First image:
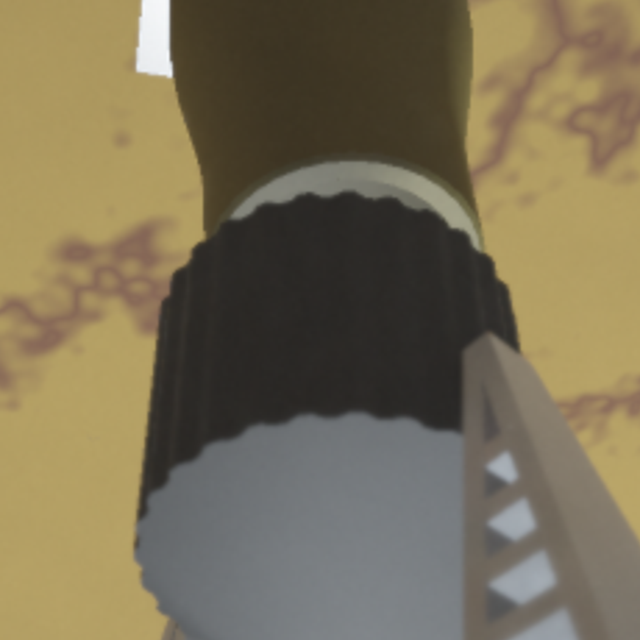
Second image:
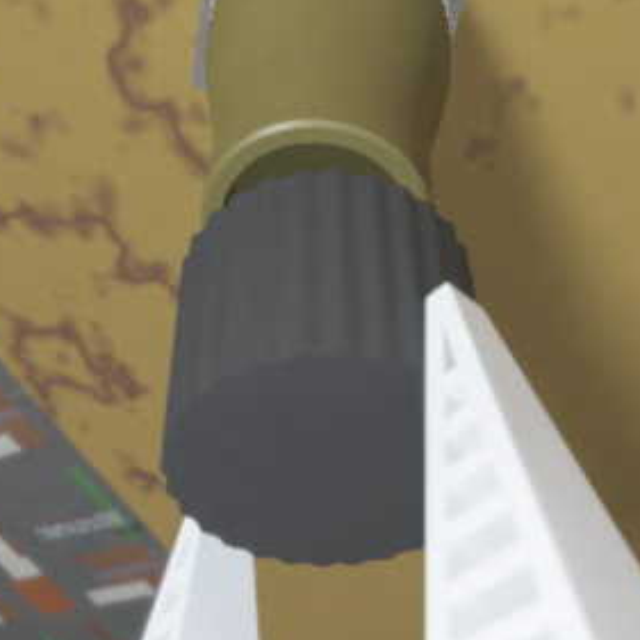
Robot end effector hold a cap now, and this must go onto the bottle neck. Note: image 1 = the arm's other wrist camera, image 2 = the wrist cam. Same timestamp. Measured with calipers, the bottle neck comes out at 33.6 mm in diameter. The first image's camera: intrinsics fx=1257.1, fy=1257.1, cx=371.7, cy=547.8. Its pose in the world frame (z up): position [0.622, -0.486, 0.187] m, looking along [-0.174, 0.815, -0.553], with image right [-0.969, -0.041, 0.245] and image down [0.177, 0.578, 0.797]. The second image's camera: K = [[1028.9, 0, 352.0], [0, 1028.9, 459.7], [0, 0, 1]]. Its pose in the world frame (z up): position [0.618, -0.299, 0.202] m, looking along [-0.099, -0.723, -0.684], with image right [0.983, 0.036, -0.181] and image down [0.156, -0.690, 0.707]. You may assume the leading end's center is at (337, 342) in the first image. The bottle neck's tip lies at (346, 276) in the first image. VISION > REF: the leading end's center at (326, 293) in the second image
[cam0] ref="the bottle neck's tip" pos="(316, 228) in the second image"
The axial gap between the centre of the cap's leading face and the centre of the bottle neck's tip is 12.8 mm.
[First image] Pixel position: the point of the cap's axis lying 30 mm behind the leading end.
(342, 549)

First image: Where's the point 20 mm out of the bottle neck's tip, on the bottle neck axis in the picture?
(359, 397)

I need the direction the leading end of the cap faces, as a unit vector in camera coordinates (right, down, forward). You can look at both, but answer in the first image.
[-0.03, -0.77, 0.63]

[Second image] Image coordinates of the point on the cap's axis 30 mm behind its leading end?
(331, 462)

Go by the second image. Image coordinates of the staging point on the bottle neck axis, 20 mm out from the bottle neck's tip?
(310, 318)

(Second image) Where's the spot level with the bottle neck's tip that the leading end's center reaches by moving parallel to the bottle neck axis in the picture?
(330, 237)

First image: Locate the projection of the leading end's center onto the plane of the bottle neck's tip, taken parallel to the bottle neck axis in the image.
(330, 266)

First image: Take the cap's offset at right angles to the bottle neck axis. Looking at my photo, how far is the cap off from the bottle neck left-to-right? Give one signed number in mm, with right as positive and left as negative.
-1.8 mm

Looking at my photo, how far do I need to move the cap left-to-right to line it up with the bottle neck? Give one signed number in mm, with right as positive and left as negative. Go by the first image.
+1.8 mm

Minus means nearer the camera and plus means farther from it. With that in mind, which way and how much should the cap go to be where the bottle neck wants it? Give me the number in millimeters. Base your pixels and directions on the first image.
+1.7 mm

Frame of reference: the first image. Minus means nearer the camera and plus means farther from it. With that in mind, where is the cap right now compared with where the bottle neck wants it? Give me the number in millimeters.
-1.7 mm

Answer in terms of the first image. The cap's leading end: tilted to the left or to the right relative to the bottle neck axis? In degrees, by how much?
right, 3°

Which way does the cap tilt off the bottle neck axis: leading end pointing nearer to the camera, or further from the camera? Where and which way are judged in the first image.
further

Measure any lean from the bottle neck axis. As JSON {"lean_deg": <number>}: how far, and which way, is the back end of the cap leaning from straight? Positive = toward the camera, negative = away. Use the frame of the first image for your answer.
{"lean_deg": 3}

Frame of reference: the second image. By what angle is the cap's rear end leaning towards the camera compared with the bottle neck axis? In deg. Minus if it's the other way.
-2

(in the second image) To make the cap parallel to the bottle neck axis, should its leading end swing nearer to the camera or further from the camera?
further
